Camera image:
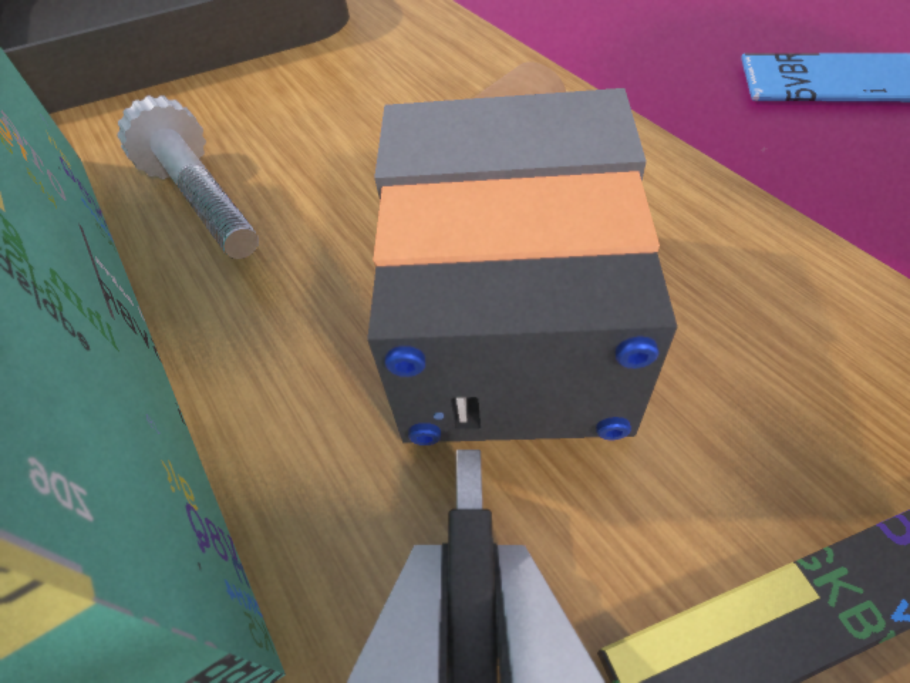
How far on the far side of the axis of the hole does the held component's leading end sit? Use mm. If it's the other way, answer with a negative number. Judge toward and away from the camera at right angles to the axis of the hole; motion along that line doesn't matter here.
3.7
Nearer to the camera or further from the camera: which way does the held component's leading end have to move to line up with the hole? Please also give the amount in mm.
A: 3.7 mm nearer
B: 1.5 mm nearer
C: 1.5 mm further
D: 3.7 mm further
A
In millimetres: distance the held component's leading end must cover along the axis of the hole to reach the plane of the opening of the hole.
8.6 mm
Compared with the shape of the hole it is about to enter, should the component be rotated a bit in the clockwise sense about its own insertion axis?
No
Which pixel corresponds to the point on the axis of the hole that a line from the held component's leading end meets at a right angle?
[466, 454]
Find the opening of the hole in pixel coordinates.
[466, 414]
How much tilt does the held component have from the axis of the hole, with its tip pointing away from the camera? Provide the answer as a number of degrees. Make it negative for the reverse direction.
0
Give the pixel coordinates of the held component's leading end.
[468, 462]
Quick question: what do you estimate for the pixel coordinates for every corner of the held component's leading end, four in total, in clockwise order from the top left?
[456, 448], [480, 448], [478, 474], [456, 474]
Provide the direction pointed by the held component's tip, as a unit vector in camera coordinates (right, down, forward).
[0.00, -0.81, 0.59]
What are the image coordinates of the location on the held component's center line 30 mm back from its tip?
[470, 633]
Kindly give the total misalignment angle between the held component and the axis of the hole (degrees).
0 degrees
